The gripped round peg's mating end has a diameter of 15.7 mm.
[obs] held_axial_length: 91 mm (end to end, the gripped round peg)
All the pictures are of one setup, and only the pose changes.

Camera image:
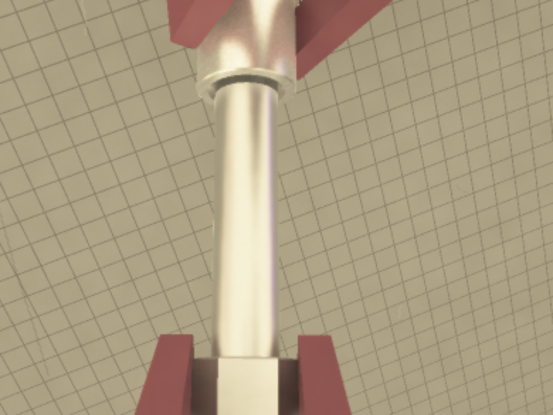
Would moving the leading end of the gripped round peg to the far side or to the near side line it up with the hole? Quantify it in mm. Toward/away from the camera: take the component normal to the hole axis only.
0.0 mm
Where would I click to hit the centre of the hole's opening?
[246, 92]
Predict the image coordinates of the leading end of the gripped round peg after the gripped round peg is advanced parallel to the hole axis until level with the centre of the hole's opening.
[246, 92]
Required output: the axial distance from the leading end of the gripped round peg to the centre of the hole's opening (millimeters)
1.1

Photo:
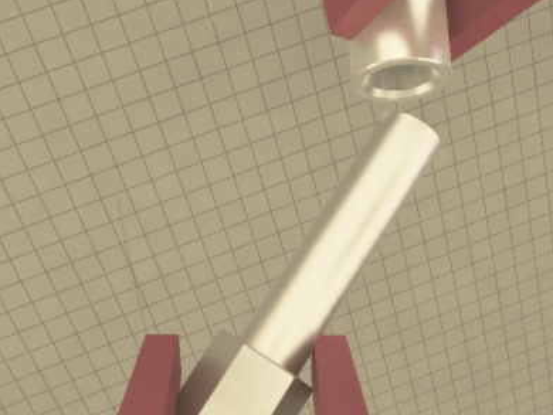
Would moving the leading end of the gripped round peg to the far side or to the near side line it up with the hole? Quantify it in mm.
5.3 mm to the far side
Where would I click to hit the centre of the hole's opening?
[400, 82]
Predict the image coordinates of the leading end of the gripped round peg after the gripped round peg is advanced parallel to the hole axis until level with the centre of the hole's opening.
[407, 72]
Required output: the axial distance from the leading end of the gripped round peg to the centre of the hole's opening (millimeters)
15.8

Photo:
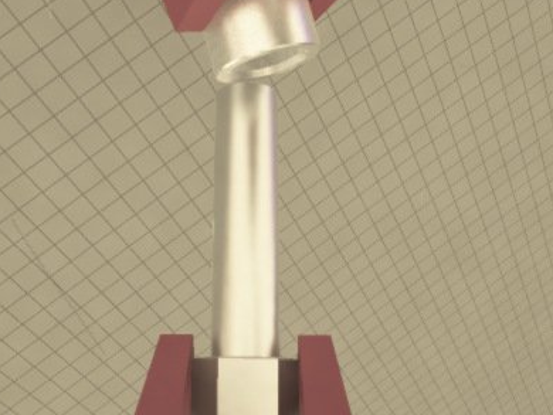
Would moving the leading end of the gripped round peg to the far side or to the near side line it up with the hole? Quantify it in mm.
14.1 mm to the near side
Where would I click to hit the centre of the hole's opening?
[268, 64]
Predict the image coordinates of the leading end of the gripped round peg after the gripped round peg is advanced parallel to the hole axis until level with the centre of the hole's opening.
[243, 85]
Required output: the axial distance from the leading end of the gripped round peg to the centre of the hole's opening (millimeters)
2.8

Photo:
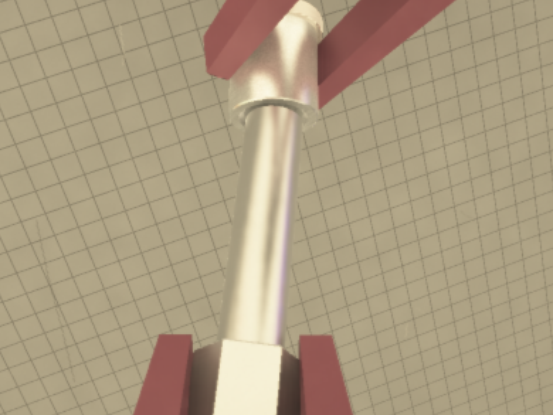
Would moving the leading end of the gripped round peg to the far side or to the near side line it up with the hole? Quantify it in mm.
5.0 mm to the far side
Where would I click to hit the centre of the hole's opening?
[273, 119]
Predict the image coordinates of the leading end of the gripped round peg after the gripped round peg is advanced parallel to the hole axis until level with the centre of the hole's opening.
[274, 111]
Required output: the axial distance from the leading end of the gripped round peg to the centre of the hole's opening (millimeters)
3.8

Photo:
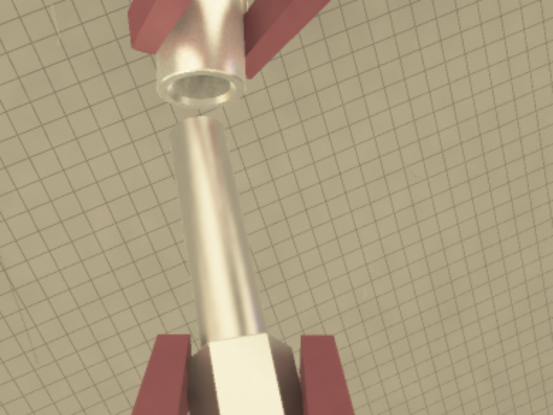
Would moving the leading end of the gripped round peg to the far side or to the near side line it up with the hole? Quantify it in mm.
1.0 mm to the near side
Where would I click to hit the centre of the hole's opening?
[201, 91]
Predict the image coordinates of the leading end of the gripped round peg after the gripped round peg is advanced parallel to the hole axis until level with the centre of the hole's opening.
[196, 92]
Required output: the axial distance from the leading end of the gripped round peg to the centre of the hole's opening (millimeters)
12.9

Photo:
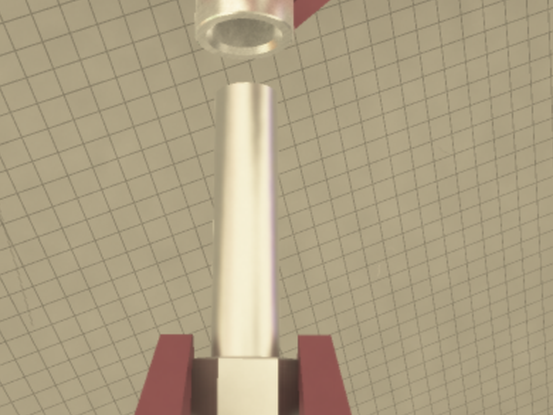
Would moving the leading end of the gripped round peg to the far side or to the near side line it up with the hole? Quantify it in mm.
1.8 mm to the near side
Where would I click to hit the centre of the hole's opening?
[244, 37]
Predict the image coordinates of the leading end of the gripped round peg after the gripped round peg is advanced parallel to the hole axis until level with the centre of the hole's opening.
[247, 41]
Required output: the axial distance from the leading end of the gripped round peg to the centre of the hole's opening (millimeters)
15.1

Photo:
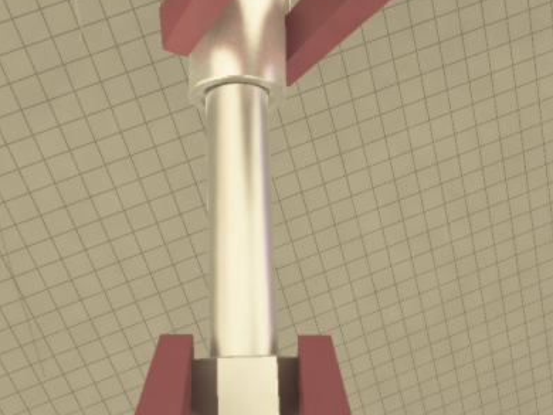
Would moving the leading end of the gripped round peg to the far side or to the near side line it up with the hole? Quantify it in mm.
2.3 mm to the far side
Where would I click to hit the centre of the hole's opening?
[237, 98]
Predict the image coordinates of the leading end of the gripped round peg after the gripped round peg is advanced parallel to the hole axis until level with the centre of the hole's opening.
[236, 94]
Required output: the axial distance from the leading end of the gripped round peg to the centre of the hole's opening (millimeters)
0.9

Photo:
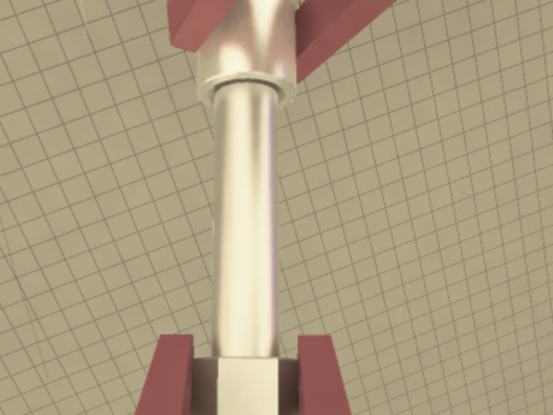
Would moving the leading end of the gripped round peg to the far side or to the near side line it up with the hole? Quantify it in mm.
0.1 mm to the near side
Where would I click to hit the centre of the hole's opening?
[246, 95]
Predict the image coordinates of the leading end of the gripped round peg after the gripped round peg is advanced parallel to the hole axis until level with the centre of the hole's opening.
[246, 95]
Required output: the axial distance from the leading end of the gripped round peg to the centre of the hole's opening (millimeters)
0.2
